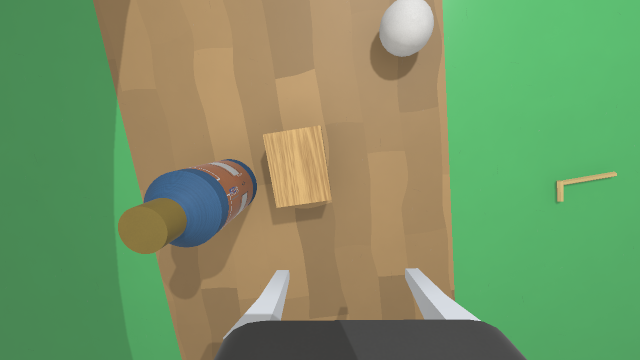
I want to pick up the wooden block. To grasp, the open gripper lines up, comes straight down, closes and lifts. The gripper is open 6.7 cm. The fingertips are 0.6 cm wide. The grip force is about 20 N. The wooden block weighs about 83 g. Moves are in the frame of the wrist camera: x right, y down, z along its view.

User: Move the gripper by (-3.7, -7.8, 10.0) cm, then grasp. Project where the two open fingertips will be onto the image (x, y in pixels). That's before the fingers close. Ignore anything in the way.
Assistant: (263, 156) and (332, 154)

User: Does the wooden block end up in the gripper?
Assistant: Yes

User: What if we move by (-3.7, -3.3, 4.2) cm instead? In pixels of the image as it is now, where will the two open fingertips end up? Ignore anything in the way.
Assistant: (246, 209) and (336, 208)

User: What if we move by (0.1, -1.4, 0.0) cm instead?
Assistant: (291, 249) and (406, 247)

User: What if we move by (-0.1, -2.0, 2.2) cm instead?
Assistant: (291, 231) and (391, 229)

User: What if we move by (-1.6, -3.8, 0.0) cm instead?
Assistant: (261, 208) and (376, 206)
